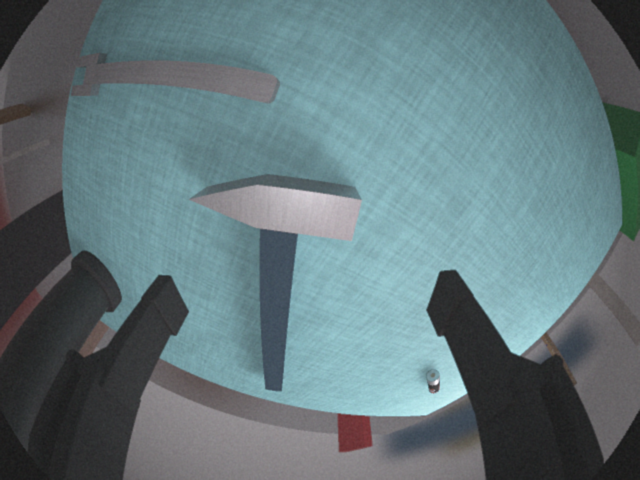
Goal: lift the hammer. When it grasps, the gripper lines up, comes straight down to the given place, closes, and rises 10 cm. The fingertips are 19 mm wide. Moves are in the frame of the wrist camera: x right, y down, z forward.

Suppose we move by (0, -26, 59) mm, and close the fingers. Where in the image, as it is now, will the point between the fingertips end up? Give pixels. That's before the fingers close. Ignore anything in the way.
(307, 233)

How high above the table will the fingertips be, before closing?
17 mm

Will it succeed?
Yes
